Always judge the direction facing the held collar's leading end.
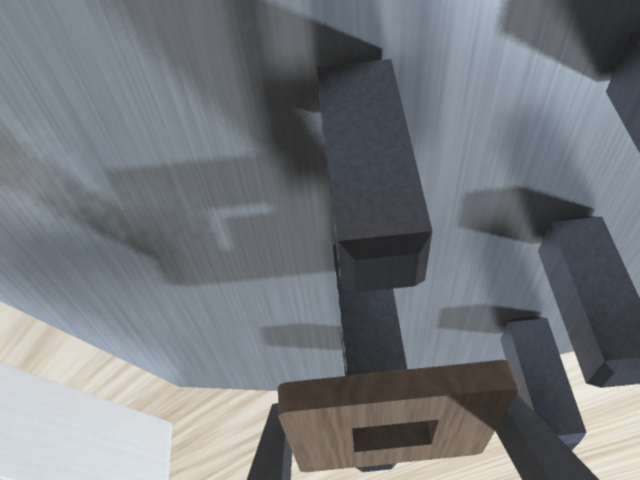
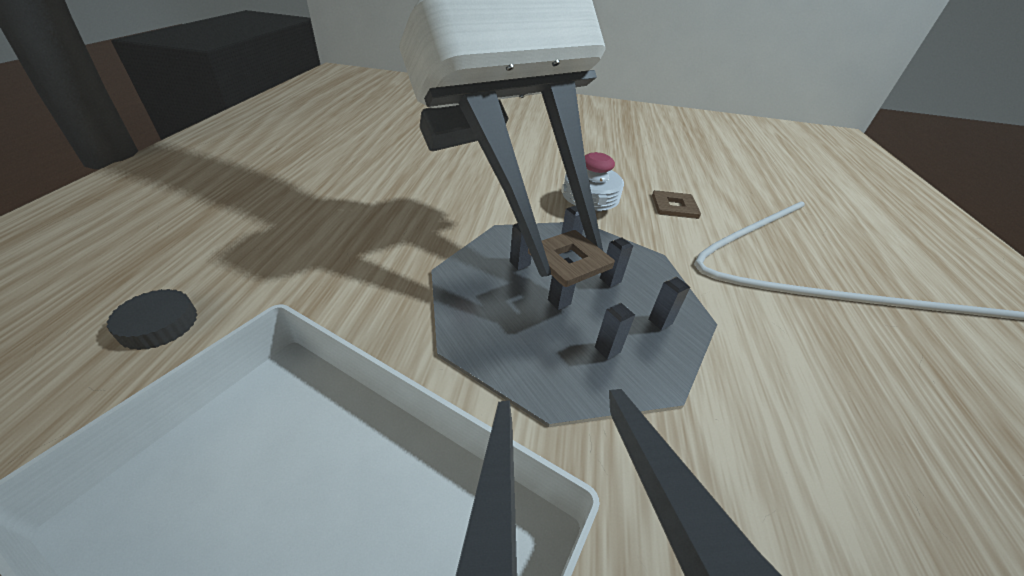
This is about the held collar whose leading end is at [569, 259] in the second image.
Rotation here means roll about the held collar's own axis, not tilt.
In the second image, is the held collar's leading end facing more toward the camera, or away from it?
away
